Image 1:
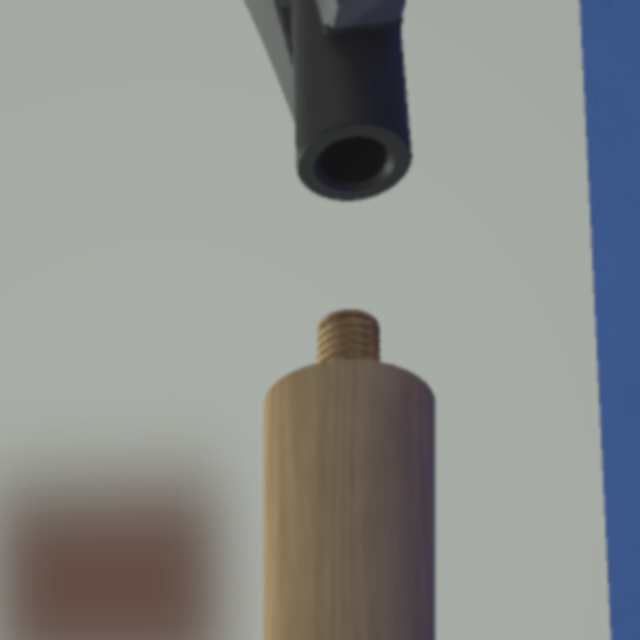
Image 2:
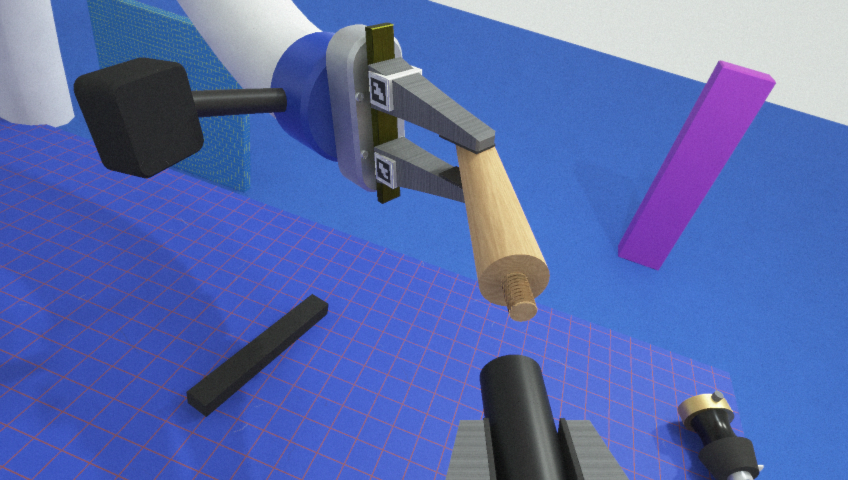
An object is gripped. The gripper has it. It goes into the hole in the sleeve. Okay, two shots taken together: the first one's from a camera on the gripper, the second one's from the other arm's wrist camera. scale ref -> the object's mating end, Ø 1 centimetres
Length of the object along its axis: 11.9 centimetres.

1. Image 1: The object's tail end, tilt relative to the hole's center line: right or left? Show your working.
Tip at x=348, y=326
30 mm back along its center line: x=348, y=496
If it were straight, that would be at x=357, y=501
The difference has a component of 8.6 px left
At about 6.97 px/mm, that's 8.6 / 6.97 = 1.2 mm
Its tail end leans asin(1.2 / 30) = 2° that way, so its tip points right
Answer: left
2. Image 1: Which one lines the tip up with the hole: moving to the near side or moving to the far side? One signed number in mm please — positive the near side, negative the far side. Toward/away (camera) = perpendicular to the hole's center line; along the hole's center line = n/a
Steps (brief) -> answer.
Image 1: tip at x=348, y=326, hole at x=353, y=164
Image 2: tip at x=523, y=312, hole at x=510, y=374
Let g be the gap along the axis, d the offset away from image 1's camera, and s the offset to the right in image 1
s ≈ -2.3 mm
In image 1 it looks 24.0 mm out along the axis: 0.76 g + 0.66 d + 0.01 s = 24.0
In image 2 it looks 18.9 mm out along the axis: 0.79 g - 0.25 d - 0.56 s = 18.9
Solving: g = 24.8 mm, d = 7.9 mm
Answer: 7.9
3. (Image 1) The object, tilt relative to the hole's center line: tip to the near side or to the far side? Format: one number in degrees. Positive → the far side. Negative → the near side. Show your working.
If it were straight, the object would be seen about 57° from end-on
It's seen about 54° from end-on
Its tail end leans 57 - 54 = 3° to the near side, so its tip points to the far side
Answer: 3
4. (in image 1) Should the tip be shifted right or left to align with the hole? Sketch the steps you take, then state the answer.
Tip at x=348, y=326, hole at x=353, y=164
Gap along the axis ≈ 24.8 mm
Pushed straight in, it lands at x=341, y=199
Its miss has a component of 14.1 px left
Scale that way ≈ 6.26 px/mm
Offset = 14.1 / 6.26 = 2.3 mm
Answer: right
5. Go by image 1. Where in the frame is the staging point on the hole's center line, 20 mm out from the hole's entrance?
x=360, y=269
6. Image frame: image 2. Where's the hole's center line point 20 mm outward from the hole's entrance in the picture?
x=500, y=325
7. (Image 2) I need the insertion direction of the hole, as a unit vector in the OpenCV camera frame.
[0.04, 0.59, -0.81]
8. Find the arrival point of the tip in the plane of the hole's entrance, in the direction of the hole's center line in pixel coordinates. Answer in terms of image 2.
x=538, y=372
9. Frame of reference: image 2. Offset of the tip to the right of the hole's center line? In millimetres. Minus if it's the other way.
8.2
